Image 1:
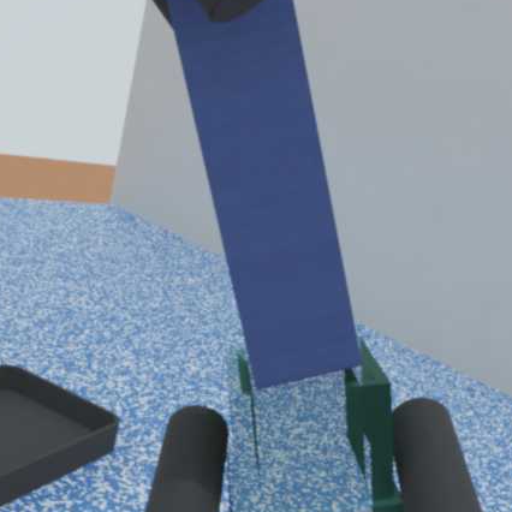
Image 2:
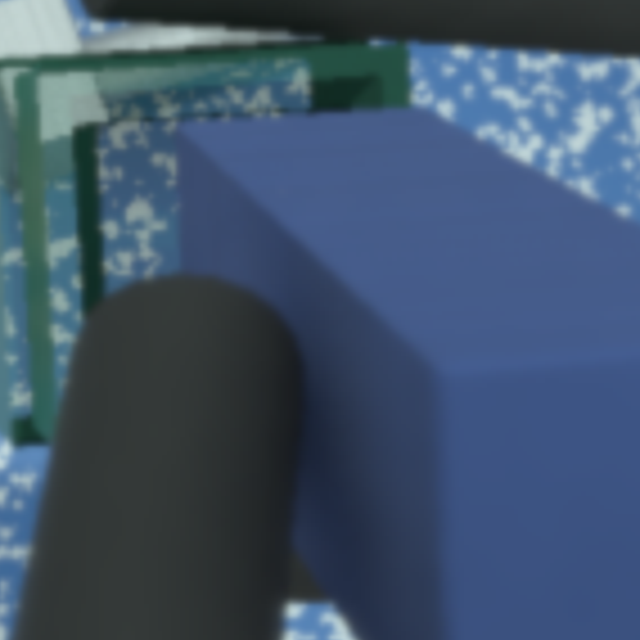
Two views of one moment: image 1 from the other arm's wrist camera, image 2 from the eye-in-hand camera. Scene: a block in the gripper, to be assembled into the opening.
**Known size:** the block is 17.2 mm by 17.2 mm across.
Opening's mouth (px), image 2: (237, 243)
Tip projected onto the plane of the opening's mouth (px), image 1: (303, 372)
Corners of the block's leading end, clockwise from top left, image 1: (250, 357), (343, 335), (362, 366), (256, 390)
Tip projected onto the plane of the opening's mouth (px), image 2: (298, 239)
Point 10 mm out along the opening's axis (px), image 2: (261, 246)
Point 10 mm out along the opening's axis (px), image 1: (297, 308)
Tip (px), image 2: (303, 239)
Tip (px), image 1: (303, 361)
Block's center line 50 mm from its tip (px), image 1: (238, 54)
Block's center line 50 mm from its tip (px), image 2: (473, 396)
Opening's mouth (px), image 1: (300, 363)
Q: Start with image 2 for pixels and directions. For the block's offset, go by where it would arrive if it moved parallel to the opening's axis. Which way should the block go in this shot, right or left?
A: It should go left.
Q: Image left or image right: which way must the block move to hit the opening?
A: Image left
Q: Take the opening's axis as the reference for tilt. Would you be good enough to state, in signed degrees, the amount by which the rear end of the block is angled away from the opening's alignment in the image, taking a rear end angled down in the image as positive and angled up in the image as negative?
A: +8°
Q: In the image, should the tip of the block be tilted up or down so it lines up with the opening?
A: down
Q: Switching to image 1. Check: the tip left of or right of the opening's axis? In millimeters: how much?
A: 0 mm
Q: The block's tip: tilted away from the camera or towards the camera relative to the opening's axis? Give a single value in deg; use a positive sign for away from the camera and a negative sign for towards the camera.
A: 0
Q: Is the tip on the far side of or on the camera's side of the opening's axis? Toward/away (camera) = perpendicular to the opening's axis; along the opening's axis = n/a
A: Camera's side
